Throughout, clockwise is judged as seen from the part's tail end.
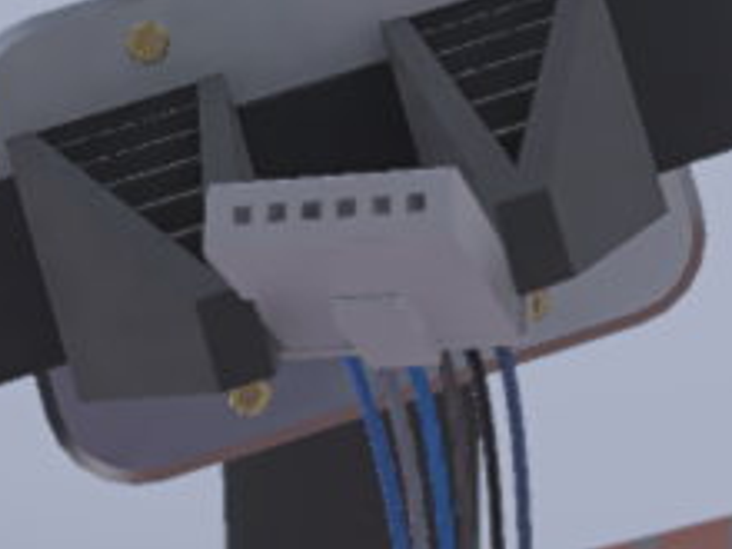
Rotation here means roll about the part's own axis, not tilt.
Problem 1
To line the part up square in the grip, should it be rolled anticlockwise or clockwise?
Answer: clockwise
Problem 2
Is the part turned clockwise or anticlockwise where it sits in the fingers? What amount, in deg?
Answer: anticlockwise, 17.7 deg
